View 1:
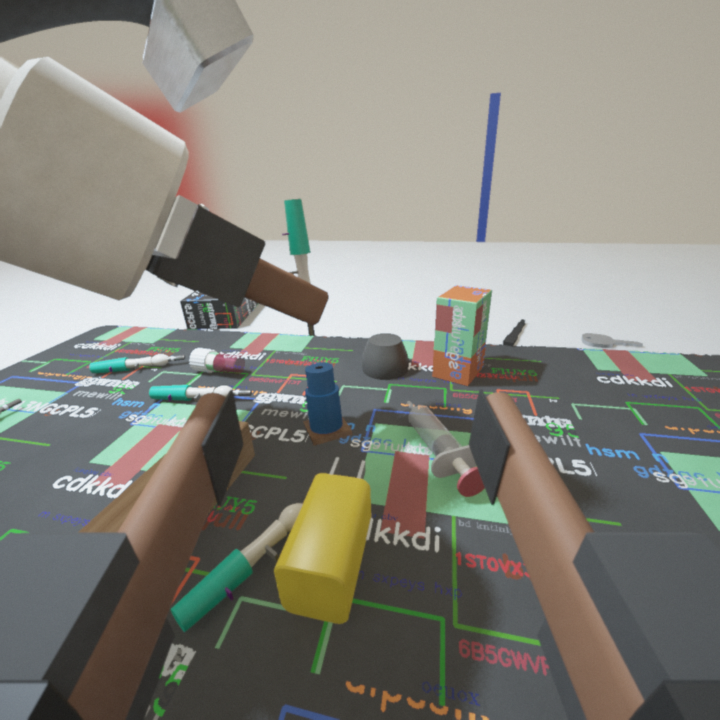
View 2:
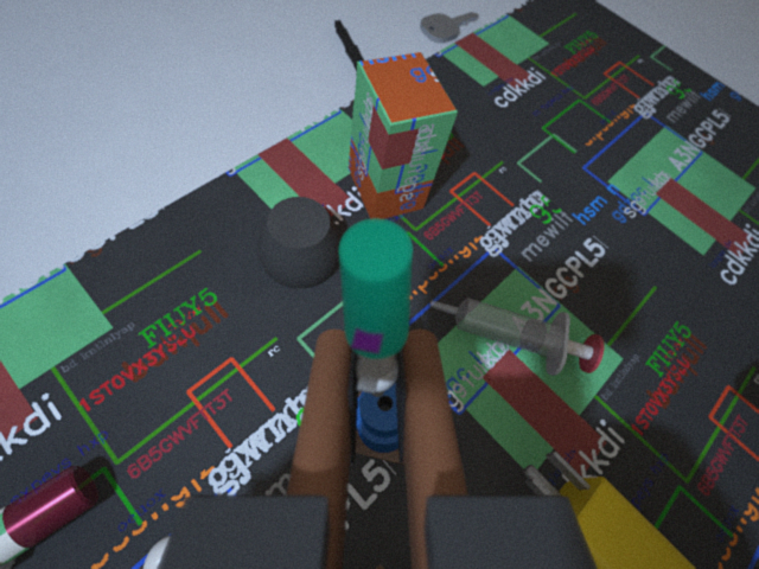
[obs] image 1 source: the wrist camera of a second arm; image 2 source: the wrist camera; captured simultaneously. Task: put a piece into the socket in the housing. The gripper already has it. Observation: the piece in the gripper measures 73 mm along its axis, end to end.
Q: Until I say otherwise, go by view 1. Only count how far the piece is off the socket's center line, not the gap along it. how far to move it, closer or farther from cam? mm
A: closer, 2.0 mm
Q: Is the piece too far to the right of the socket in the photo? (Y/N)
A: N
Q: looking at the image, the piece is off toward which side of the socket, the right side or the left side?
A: the left side
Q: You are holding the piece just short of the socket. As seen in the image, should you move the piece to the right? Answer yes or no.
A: Yes
